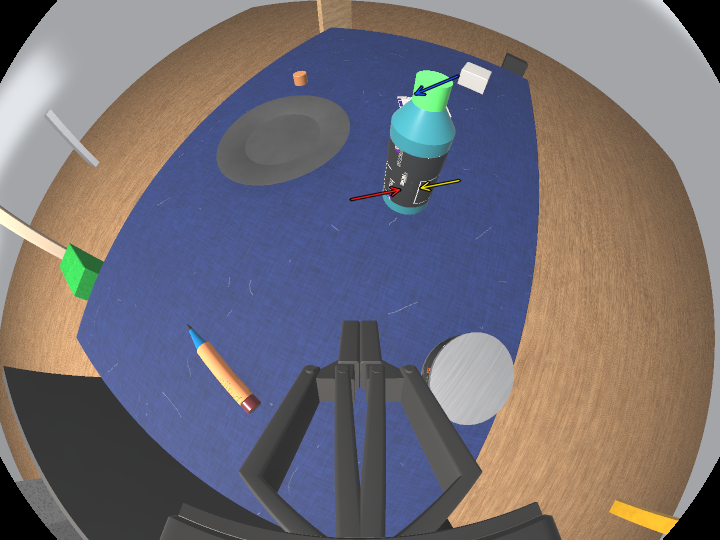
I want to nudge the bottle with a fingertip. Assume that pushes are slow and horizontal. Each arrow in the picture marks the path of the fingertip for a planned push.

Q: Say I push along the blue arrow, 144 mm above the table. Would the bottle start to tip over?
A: Yes.
